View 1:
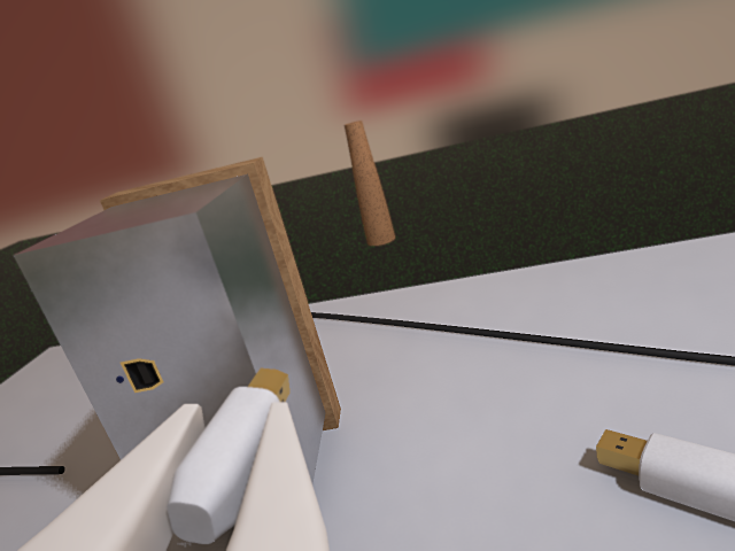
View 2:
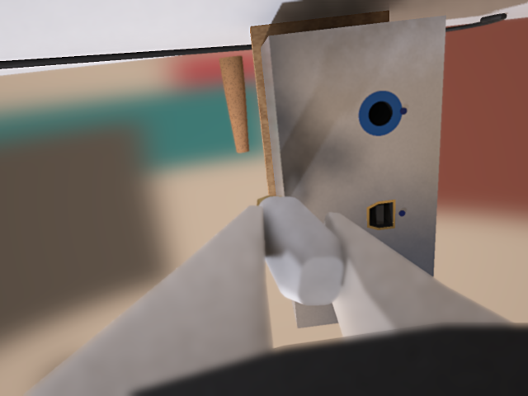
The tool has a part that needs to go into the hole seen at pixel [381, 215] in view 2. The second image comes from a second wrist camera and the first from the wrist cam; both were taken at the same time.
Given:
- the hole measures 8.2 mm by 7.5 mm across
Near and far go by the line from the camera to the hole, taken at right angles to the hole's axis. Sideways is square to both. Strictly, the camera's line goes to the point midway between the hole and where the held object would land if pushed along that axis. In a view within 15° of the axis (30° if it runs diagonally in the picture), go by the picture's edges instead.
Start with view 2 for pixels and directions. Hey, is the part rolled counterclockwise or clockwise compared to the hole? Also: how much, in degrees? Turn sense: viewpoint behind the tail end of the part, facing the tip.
clockwise, 12°
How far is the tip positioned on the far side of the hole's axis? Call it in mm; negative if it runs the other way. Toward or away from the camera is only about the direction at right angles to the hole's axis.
-22
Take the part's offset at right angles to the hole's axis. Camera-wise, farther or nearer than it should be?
Nearer
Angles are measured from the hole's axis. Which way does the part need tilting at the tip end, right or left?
Right
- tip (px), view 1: (275, 381)
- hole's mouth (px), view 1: (143, 374)
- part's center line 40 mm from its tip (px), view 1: (199, 509)
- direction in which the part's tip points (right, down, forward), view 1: [0.19, -0.41, 0.89]
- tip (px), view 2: (268, 208)
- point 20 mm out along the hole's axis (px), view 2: (408, 244)
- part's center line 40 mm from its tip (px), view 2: (315, 273)
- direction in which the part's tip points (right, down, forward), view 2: [-0.22, -0.29, 0.93]
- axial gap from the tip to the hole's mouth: 2 mm
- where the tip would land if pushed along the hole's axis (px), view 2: (267, 205)
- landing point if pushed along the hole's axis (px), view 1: (277, 376)
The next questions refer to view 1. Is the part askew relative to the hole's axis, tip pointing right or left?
right
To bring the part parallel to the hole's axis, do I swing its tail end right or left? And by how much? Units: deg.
right, 6°
